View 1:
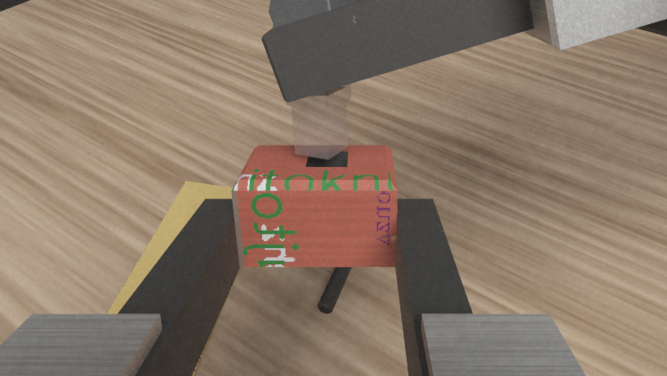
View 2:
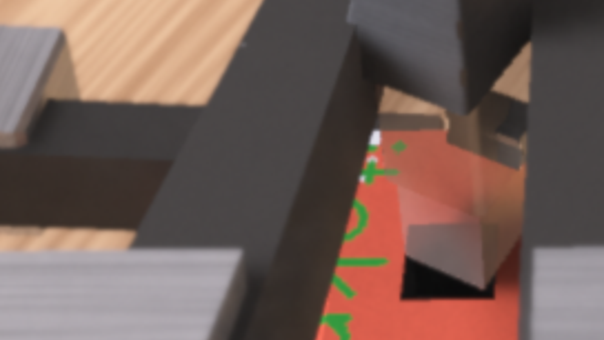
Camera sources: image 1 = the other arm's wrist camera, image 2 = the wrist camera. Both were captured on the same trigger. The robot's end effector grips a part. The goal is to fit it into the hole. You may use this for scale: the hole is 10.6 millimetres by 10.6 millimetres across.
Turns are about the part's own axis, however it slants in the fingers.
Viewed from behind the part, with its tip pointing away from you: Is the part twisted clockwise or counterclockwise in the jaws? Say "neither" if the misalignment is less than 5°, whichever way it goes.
Clockwise
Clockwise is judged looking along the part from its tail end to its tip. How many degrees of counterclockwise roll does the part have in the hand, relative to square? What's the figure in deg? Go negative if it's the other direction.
-27
